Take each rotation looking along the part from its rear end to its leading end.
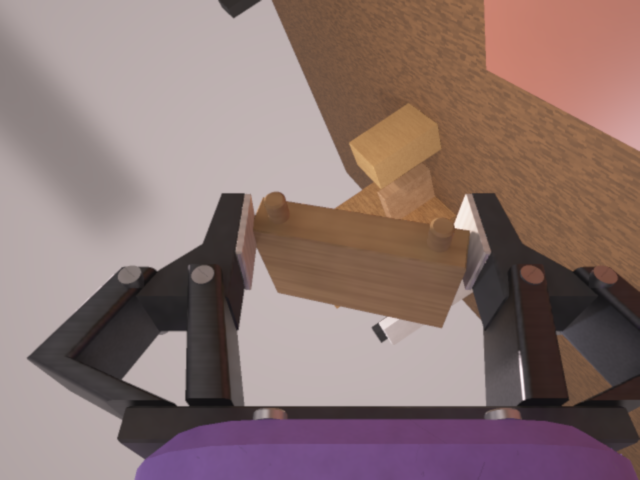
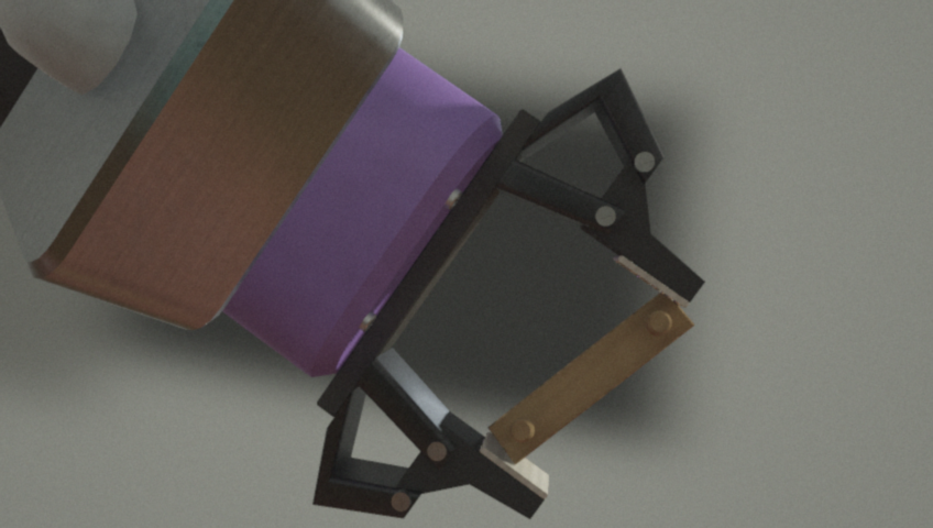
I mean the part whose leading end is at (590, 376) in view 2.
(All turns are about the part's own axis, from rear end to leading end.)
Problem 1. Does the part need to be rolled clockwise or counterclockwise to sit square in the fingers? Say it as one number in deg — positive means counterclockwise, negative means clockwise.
-16
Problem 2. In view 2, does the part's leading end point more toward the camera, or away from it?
toward
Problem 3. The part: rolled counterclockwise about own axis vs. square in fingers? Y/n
yes
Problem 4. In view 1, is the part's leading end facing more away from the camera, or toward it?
toward
